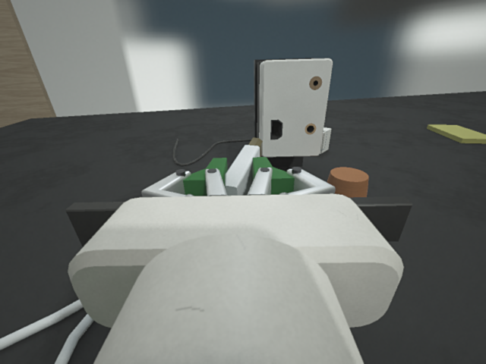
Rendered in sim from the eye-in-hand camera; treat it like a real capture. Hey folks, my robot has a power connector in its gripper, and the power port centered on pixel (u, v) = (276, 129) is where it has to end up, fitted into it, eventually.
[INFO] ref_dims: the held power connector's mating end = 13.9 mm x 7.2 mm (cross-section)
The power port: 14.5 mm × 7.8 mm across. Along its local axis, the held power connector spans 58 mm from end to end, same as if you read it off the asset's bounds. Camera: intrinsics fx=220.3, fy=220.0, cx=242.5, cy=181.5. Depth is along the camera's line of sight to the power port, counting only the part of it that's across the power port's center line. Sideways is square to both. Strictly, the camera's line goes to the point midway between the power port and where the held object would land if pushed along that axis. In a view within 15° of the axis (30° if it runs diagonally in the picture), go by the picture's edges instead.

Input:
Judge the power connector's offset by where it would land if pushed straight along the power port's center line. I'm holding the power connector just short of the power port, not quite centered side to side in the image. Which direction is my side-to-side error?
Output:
Leftward.
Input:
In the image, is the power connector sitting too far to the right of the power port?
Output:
No
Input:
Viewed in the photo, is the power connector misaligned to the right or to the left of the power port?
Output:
Left
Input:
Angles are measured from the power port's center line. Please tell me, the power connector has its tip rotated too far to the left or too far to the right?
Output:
Too far to the right.
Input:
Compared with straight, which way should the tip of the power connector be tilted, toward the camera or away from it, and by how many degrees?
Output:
Away from the camera, 1.9°
